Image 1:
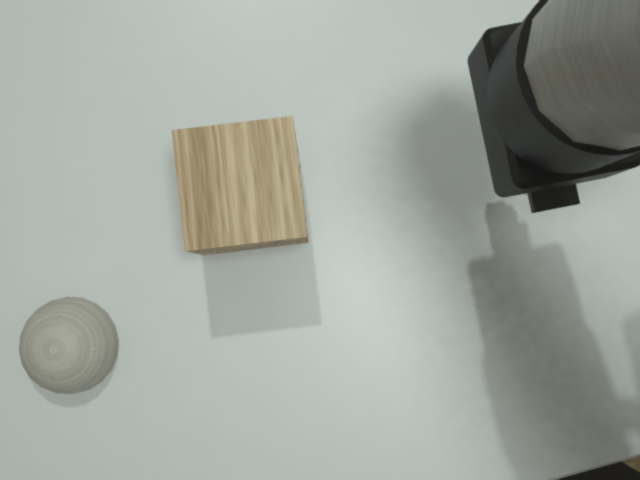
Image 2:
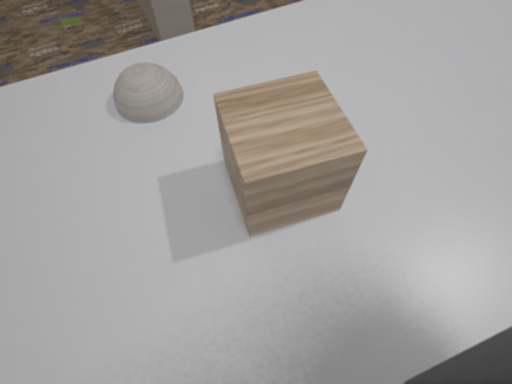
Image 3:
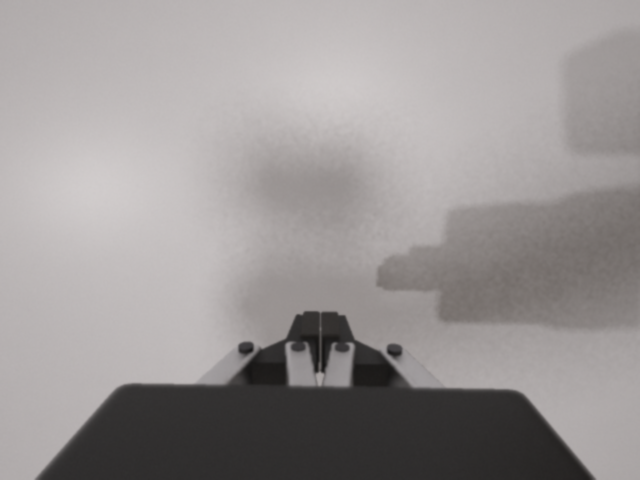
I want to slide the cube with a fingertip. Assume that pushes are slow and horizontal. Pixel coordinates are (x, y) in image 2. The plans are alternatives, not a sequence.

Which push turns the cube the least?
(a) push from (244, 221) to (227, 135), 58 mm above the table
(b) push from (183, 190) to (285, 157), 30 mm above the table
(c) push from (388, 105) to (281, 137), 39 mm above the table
(b)

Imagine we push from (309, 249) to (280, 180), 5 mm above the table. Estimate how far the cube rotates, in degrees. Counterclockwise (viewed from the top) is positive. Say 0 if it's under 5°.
0

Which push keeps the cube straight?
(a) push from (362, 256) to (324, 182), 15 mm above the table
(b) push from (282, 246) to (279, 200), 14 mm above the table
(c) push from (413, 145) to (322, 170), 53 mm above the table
(b)
